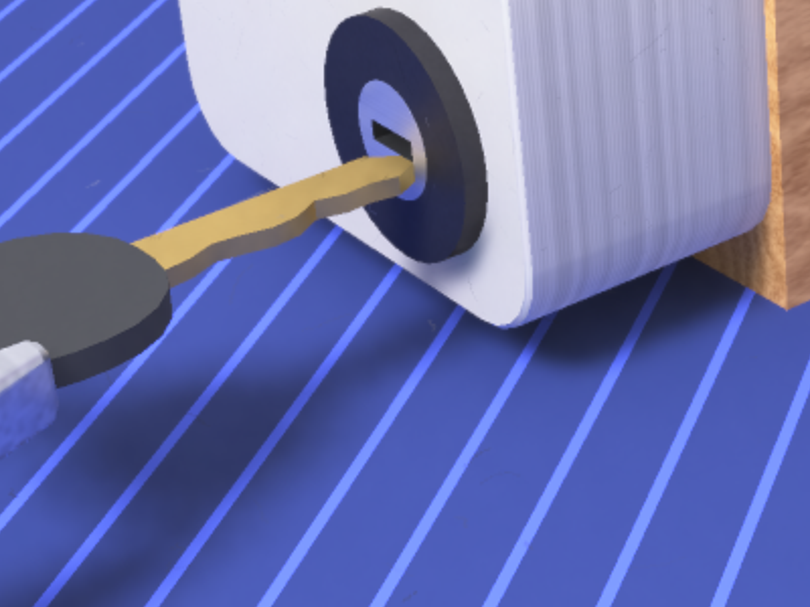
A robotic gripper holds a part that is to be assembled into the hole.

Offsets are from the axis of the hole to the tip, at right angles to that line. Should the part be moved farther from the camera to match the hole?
Yes
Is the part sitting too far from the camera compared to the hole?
No
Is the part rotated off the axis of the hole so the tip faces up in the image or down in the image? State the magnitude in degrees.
1 deg up
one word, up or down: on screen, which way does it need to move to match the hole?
up
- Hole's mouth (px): (392, 140)
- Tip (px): (408, 168)
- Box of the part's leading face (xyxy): [401, 156, 415, 181]
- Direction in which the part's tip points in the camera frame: [0.74, -0.31, 0.60]
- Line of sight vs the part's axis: 62 deg
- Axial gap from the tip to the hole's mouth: 0.2 mm
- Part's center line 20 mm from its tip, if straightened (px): (246, 226)
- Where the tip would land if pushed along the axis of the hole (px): (409, 168)
